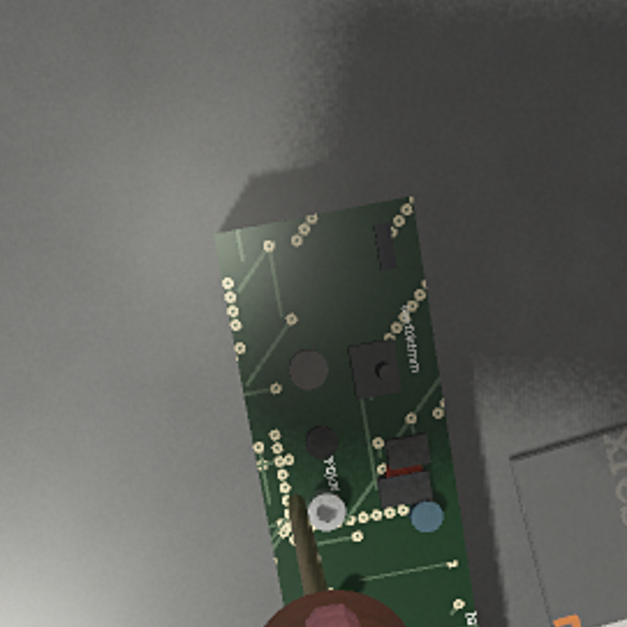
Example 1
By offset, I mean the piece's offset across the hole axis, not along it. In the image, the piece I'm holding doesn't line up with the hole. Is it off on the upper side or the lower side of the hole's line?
upper

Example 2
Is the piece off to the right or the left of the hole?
It's off to the left.

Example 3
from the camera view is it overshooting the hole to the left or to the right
to the left

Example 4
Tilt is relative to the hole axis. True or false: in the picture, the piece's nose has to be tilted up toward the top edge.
False

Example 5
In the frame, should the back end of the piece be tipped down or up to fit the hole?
up
